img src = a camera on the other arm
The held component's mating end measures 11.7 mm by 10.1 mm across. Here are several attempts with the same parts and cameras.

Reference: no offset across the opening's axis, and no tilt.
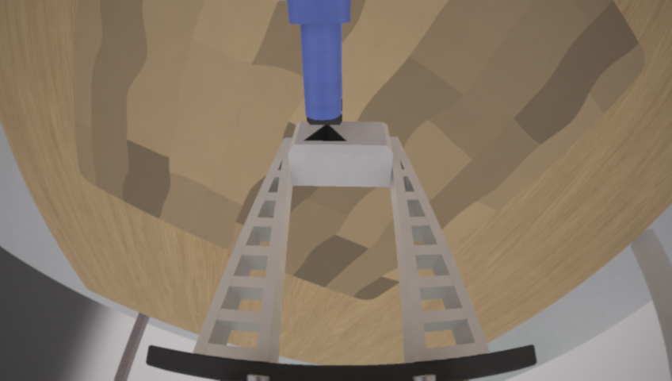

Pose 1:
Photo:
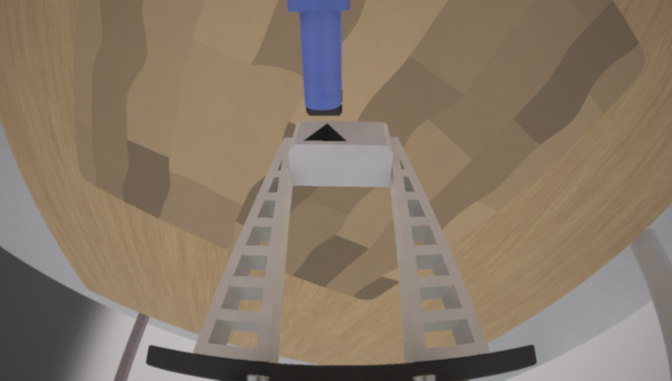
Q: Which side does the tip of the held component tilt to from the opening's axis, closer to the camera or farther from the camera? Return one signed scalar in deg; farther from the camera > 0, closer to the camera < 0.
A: 0
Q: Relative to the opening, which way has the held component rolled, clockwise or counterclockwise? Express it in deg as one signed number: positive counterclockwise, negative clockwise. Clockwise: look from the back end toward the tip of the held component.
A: 0
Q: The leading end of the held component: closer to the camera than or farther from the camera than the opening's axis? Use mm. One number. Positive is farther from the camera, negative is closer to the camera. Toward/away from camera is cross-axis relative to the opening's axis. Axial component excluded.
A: 0
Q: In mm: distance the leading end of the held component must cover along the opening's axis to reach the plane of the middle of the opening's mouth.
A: 9 mm

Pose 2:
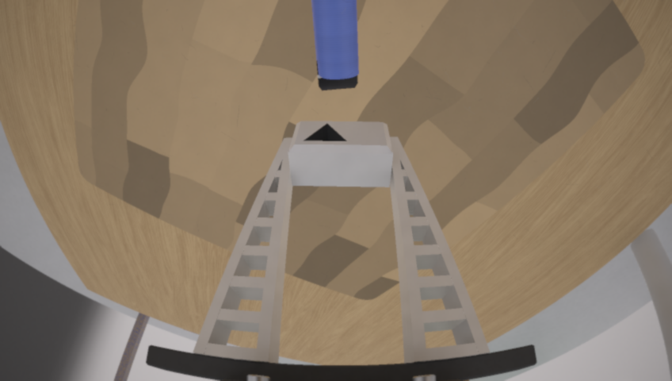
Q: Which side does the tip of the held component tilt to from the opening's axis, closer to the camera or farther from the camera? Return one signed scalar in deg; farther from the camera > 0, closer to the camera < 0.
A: 0
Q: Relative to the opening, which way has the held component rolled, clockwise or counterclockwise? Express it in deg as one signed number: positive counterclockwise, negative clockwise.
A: 8
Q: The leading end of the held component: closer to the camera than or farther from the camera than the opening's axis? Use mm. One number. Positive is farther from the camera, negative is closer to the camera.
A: -4
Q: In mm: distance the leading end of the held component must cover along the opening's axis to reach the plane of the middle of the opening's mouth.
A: 20 mm

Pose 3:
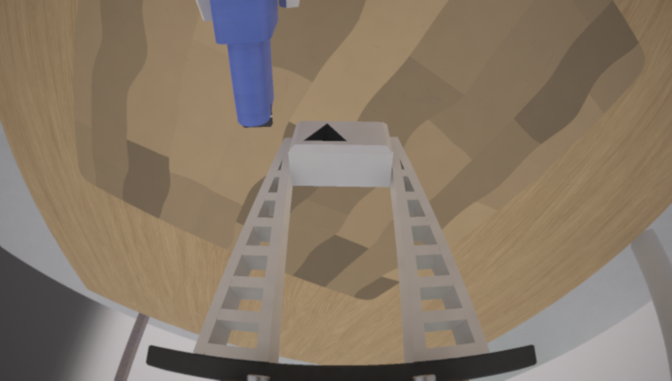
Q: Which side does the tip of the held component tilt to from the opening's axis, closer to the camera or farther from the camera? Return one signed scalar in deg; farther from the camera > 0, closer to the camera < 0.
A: 6
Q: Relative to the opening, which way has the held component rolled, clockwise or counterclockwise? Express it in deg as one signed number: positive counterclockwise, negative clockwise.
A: 6
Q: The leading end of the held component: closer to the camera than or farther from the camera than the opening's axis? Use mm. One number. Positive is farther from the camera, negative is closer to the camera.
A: 10
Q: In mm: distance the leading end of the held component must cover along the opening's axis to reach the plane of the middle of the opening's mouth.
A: 2 mm

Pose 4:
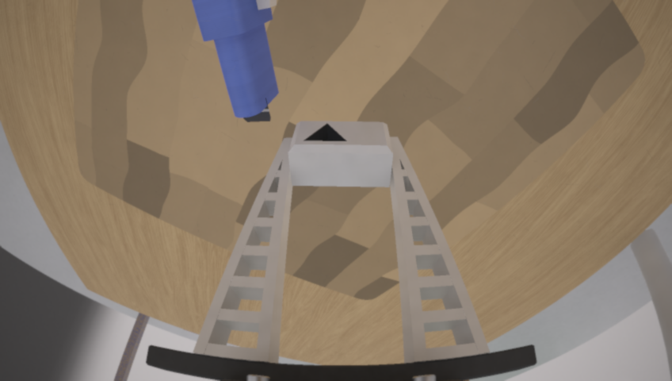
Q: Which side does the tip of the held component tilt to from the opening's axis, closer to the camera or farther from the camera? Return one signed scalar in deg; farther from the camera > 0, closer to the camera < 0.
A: -2
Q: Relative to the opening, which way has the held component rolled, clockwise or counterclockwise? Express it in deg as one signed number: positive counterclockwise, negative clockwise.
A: -11
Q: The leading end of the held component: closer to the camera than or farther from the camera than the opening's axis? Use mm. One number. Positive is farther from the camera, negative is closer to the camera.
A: 16
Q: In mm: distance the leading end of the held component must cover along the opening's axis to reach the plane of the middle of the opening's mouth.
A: 1 mm

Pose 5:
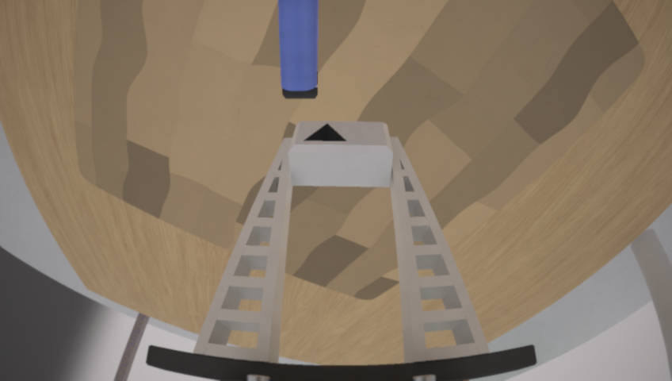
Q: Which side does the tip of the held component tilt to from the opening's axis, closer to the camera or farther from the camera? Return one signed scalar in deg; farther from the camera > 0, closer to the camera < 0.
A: 0
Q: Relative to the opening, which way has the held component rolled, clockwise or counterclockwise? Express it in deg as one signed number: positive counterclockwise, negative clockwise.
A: 4
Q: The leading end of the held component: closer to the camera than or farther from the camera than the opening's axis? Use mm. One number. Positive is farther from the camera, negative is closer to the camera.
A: 5
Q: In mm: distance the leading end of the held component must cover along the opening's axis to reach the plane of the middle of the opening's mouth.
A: 13 mm

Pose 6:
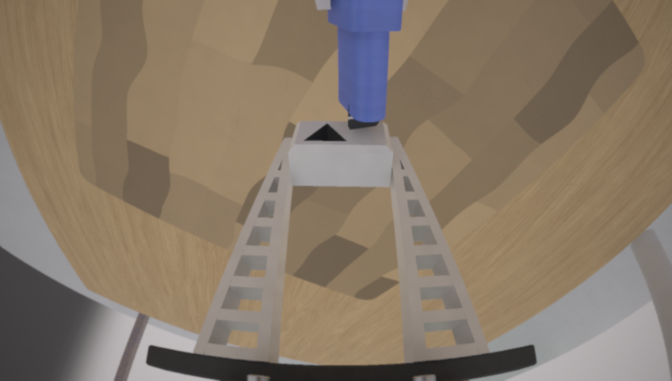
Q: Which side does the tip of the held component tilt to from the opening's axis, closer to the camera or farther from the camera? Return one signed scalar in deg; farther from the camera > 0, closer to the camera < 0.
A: -2
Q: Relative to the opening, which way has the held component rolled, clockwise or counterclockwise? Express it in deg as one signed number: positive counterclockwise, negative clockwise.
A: 19
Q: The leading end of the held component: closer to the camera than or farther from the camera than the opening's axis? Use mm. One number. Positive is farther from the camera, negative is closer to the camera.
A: 5
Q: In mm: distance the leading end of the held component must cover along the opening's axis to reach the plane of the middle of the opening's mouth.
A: 2 mm

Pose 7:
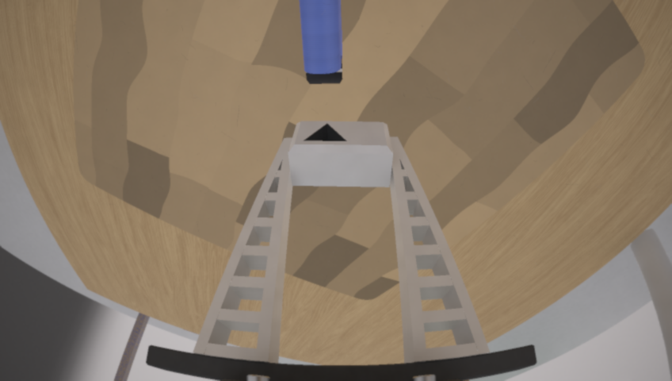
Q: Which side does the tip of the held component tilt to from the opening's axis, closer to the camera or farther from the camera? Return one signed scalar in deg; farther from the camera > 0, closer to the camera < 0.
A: -1
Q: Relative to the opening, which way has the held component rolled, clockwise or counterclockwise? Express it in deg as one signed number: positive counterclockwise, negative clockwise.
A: -1
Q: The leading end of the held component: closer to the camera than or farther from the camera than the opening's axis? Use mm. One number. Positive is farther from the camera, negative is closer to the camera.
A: 5
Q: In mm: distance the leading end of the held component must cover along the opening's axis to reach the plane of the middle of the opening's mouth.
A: 18 mm
